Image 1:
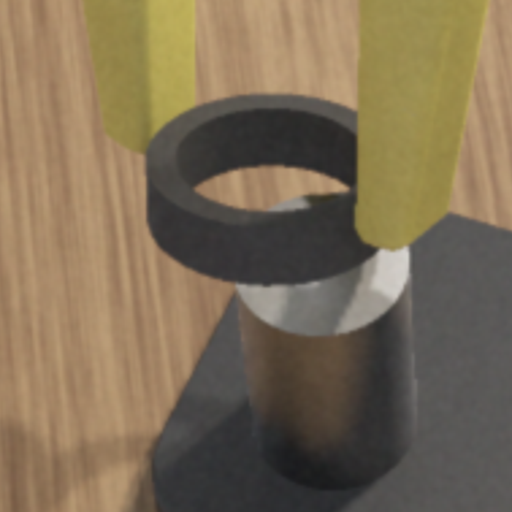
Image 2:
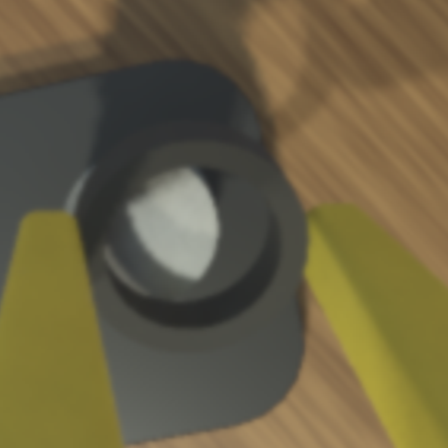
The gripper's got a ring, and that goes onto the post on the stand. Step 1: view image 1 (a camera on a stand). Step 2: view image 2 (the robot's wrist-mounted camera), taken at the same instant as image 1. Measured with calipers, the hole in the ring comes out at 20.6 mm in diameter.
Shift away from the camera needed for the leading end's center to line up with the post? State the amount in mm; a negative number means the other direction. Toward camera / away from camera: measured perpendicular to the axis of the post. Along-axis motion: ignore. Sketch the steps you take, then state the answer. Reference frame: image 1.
Leading end at (271, 217), post at (321, 263)
Gap along the axis ≈ 5.6 mm
Pushed straight on, it lands at (275, 248)
Its miss has a component of 19.7 px away from the camera
Scale that way ≈ 7.36 px/mm
Offset = 19.7 / 7.36 = 2.7 mm
=> -2.7

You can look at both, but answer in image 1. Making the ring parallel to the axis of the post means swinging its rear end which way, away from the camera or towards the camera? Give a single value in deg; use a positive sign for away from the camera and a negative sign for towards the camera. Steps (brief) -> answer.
Leading end at (271, 217)
10 mm back along its center line: (271, 139)
If it were straight, that would be at (265, 161)
The difference has a component of 24.9 px away from the camera
At about 7.41 px/mm, that's 24.9 / 7.41 = 3.4 mm
Its rear end leans asin(3.4 / 10) = 20° that way, so its leading end points towards the camera
=> -20

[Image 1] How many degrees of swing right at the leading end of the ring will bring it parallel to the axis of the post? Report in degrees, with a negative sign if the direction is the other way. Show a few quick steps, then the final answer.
Leading end at (271, 217)
10 mm back along its center line: (271, 139)
If it were straight, that would be at (265, 161)
The difference has a component of 7.8 px right
At about 9.42 px/mm, that's 7.8 / 9.42 = 0.8 mm
Its rear end leans asin(0.8 / 10) = 5° that way, so its leading end points left
=> +5
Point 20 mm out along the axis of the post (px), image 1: (311, 152)
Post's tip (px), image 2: (139, 228)
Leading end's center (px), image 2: (183, 224)
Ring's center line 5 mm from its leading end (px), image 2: (189, 240)
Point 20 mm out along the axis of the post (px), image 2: (134, 243)
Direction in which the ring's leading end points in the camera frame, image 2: [0.00, -0.34, 0.94]
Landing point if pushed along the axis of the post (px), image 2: (183, 220)
